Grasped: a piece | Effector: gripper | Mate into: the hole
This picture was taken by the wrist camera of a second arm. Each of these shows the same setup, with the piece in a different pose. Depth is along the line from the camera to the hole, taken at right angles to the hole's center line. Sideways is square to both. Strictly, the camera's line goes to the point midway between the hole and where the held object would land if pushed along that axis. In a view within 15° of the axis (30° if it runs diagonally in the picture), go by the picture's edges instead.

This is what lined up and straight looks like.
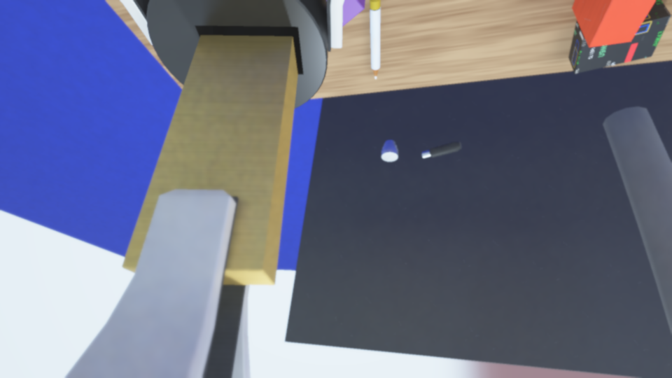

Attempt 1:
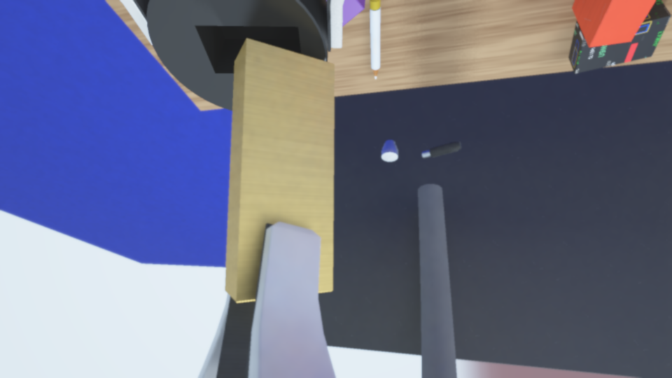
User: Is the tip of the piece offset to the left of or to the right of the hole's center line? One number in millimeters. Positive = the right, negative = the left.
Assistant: 10

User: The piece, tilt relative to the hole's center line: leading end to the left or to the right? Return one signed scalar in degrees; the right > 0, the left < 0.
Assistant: -8

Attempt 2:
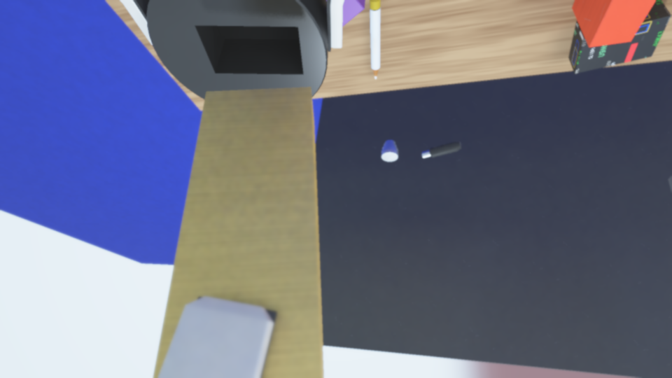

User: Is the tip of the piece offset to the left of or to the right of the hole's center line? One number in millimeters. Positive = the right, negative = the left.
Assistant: 6

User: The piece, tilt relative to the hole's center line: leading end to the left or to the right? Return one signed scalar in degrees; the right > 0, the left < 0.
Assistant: -4

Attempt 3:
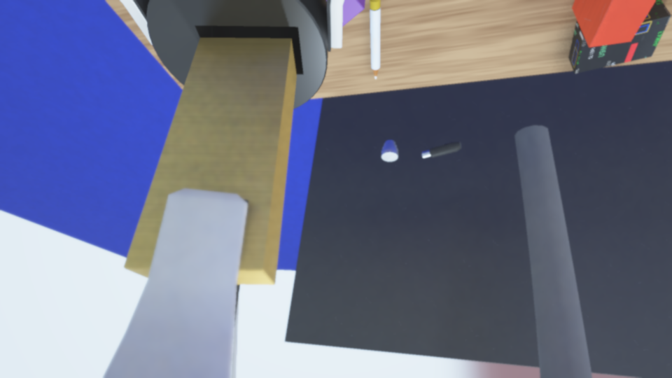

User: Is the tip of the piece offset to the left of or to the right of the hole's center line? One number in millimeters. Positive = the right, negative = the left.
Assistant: 0

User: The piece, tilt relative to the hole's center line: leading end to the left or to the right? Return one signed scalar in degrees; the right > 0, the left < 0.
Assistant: 0

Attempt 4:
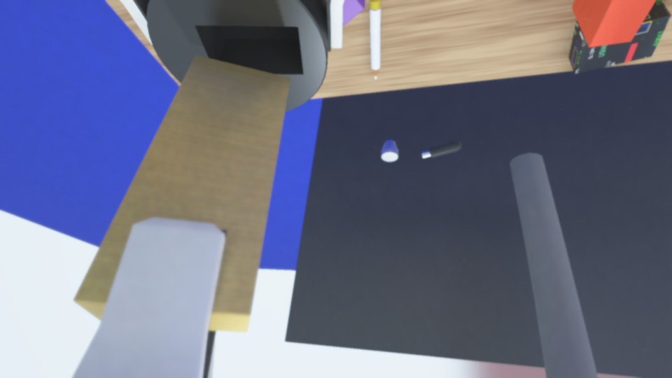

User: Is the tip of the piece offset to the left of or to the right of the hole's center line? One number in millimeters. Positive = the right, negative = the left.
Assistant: -1

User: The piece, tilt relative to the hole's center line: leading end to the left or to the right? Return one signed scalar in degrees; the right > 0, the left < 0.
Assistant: 3

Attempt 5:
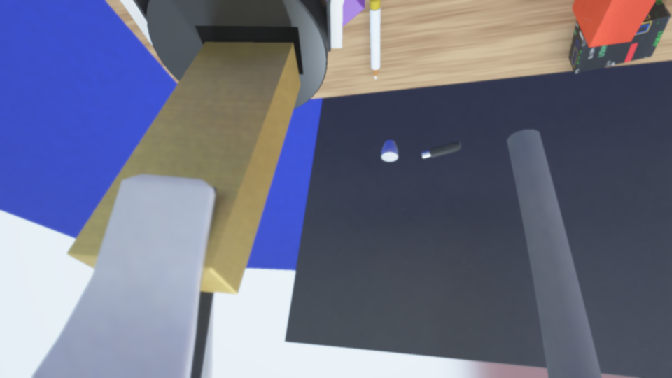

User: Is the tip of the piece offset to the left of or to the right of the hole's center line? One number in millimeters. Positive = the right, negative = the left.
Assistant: 1

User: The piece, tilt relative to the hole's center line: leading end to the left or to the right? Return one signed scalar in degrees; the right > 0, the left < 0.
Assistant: 8

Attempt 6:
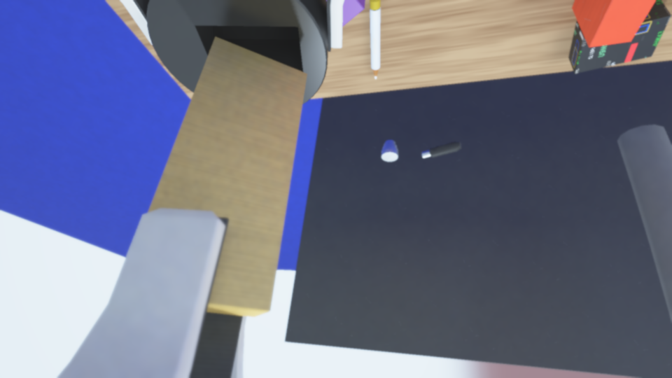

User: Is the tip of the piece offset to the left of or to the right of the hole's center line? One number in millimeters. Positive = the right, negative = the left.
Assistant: 3

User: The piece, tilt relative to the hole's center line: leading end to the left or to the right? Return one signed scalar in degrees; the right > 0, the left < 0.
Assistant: 3

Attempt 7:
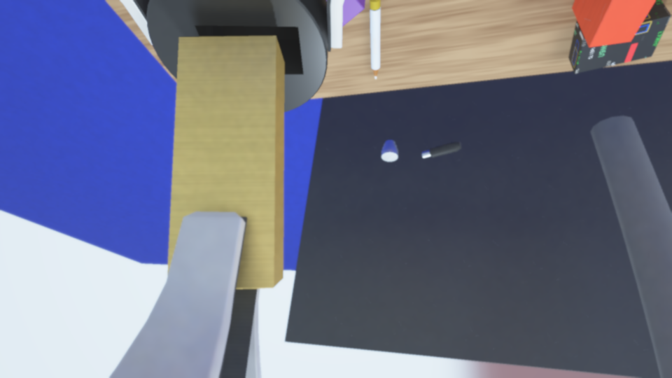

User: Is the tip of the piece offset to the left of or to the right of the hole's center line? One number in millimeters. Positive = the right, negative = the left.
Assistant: -5

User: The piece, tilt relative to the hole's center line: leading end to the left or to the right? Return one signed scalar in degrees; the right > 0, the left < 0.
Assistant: -10
